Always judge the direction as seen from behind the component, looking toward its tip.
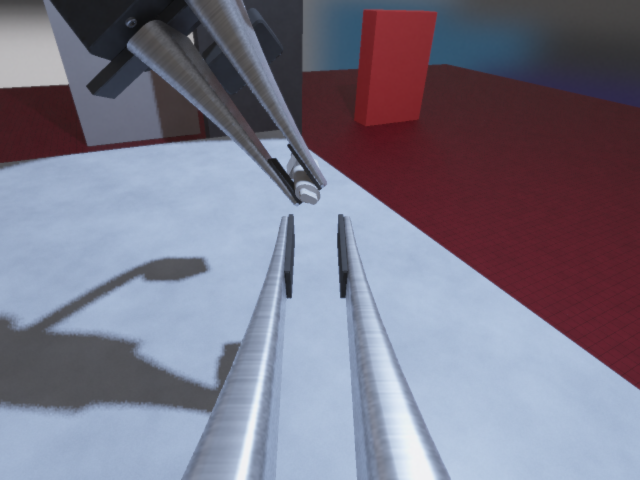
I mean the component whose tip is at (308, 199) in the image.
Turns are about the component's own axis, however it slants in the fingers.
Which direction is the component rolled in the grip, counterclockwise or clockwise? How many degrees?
25° clockwise
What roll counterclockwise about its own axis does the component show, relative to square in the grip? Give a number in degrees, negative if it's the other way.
-25
